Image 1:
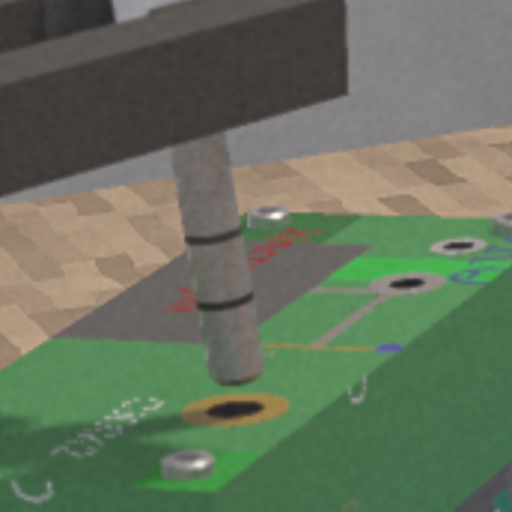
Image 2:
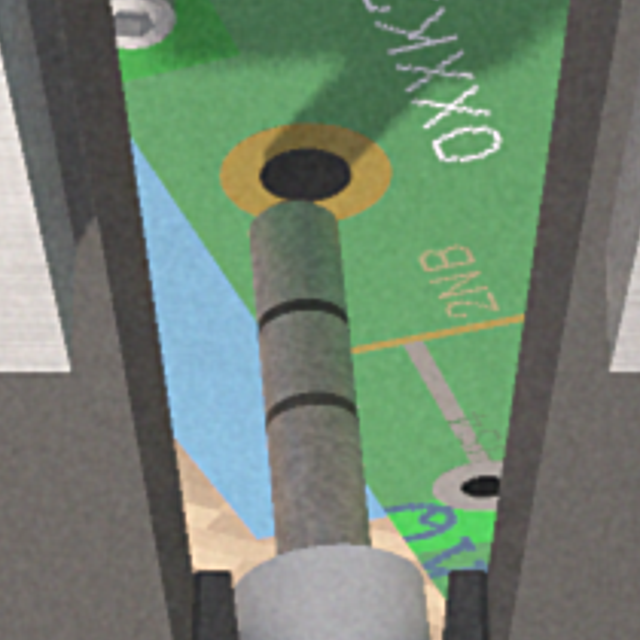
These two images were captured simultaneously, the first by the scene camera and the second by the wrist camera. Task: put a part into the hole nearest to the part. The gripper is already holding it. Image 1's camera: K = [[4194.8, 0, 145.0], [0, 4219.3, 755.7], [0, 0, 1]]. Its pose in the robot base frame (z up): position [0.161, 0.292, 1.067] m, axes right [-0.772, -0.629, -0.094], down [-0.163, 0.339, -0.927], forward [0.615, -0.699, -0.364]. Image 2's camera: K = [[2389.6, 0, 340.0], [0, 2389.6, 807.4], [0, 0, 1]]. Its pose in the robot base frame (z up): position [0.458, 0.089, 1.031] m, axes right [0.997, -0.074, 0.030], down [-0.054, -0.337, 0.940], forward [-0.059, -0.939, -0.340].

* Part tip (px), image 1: (238,380)
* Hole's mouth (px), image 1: (235,409)
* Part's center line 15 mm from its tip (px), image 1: (216,250)
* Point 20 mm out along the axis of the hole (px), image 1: (219,235)
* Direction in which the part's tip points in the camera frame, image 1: [0.17, 0.91, 0.36]
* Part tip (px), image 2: (292,218)
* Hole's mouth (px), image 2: (305,175)
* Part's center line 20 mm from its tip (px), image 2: (315,462)
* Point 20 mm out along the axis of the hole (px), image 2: (313,424)
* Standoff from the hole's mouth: 0.0036 m
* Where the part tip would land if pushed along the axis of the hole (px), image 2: (291,175)
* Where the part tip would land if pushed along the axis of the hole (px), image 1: (241,411)
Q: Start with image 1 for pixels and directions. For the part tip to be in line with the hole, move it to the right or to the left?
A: Left
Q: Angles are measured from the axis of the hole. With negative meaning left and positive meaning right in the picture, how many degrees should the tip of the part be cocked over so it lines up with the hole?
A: -5°
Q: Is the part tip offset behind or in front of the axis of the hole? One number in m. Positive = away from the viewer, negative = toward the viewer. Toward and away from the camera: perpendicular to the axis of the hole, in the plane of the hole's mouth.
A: -0.0007
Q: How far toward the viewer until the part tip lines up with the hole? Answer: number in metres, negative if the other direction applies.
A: -0.0007
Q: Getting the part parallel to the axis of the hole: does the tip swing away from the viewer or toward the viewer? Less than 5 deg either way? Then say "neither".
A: neither
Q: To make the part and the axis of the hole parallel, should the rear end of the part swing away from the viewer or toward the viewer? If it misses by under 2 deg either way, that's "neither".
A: neither
